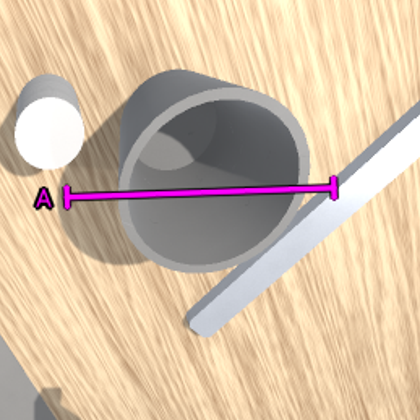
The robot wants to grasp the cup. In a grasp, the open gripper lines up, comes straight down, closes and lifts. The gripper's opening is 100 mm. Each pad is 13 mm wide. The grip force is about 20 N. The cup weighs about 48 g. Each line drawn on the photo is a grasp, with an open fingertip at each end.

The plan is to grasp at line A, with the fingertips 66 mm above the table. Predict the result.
It's held firmly, and lifts cleanly.
